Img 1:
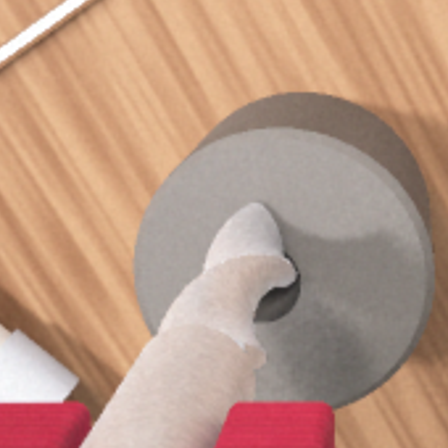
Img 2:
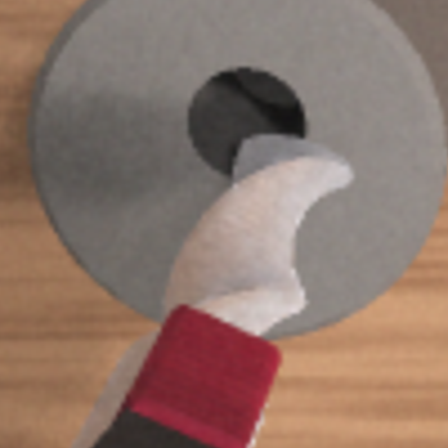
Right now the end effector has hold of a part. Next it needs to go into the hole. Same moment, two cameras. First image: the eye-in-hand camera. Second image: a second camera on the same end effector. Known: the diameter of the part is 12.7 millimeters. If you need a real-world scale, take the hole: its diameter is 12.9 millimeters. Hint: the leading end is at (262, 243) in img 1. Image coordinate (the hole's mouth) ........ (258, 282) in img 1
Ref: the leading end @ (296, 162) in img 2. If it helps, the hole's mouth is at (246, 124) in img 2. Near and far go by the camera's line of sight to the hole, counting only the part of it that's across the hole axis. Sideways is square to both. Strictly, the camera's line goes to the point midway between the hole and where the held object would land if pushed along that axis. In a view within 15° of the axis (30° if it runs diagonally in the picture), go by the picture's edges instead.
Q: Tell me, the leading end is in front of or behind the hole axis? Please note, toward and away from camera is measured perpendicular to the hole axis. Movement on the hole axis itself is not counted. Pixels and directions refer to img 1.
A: in front
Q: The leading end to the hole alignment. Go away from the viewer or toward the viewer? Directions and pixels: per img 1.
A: away
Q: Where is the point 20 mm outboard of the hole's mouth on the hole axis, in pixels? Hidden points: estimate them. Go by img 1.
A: (240, 326)
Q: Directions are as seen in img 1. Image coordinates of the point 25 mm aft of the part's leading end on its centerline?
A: (237, 296)
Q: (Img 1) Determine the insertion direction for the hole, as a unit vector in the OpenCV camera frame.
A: [-0.01, -0.34, 0.94]
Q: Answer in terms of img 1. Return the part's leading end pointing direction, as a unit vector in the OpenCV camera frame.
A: [0.00, -0.35, 0.94]
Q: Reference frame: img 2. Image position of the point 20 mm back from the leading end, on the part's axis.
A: (262, 235)
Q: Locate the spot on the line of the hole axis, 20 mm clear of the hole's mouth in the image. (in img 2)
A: (209, 196)
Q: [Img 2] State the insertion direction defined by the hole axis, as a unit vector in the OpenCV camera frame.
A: [0.02, -0.27, 0.96]
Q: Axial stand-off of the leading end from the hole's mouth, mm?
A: 1 mm
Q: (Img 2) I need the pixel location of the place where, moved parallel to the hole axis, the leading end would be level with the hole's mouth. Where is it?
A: (297, 158)
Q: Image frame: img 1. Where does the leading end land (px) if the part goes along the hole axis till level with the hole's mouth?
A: (263, 241)
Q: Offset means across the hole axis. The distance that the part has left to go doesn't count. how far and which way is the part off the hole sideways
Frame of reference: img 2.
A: 7 mm right
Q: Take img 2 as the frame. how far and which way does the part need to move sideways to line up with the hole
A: 7 mm left
